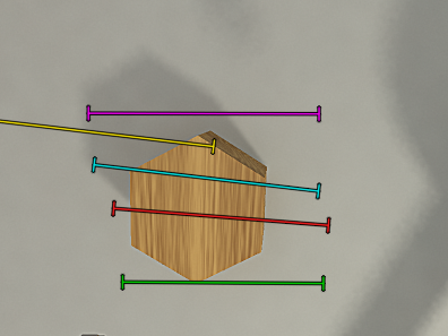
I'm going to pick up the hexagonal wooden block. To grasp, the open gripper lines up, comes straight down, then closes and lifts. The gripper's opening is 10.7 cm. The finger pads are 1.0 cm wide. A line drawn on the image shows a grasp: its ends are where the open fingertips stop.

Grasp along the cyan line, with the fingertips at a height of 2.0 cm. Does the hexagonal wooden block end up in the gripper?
Yes
